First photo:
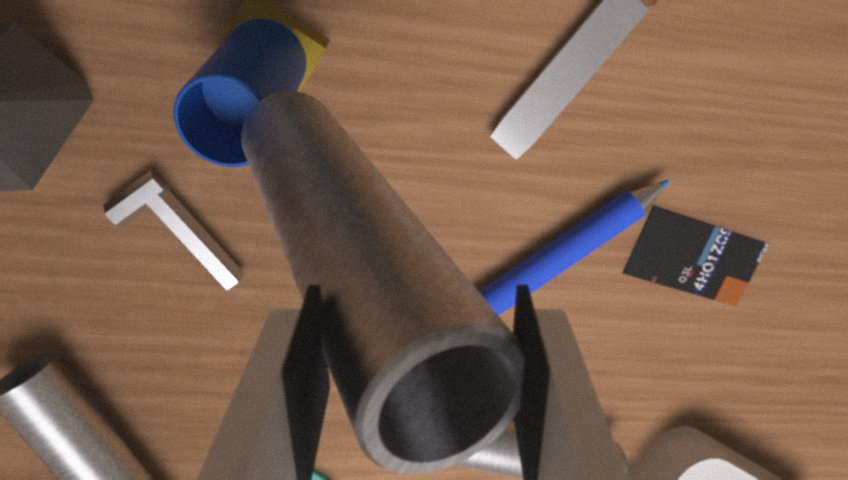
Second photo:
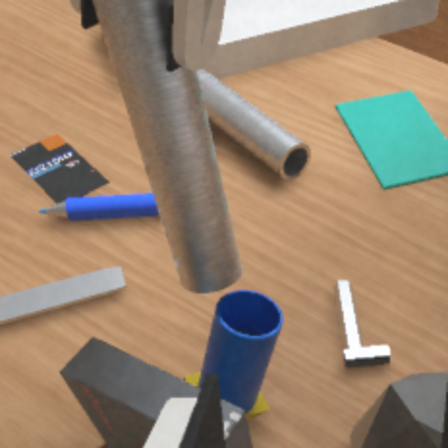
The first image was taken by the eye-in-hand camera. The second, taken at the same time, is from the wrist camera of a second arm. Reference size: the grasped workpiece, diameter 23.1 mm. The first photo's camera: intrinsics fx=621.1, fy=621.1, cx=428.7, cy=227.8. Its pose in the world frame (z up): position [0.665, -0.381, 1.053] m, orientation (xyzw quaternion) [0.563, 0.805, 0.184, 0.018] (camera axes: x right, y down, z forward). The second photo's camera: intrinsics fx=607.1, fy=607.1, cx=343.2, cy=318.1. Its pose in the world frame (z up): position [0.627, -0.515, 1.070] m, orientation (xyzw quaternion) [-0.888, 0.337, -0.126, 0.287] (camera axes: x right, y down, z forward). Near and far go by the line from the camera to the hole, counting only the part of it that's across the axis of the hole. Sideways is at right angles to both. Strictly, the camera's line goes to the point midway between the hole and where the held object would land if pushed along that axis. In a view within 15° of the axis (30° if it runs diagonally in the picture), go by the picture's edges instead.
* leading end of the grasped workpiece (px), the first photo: (289, 137)
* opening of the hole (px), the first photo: (224, 123)
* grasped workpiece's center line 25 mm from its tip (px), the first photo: (313, 176)
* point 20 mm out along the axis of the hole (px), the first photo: (200, 159)
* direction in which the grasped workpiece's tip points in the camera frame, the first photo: [-0.38, -0.45, 0.81]
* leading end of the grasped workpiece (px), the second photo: (211, 274)
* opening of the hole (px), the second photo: (250, 313)
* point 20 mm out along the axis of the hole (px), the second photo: (261, 274)
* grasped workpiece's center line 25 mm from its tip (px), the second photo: (195, 215)
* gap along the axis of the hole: 8 mm
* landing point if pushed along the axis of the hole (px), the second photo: (208, 290)
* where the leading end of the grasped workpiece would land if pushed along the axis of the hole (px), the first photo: (295, 123)
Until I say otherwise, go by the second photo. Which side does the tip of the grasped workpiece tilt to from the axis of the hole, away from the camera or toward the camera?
toward
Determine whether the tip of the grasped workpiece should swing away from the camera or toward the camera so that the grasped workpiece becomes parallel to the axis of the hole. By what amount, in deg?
5° away
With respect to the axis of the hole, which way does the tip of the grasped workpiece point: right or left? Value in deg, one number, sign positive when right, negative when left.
+22
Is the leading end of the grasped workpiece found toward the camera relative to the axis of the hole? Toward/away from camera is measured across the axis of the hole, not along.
no
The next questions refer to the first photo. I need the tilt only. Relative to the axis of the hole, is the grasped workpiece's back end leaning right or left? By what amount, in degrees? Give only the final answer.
16° right
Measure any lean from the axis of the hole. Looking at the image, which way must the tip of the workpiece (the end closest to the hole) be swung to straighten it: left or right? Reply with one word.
right
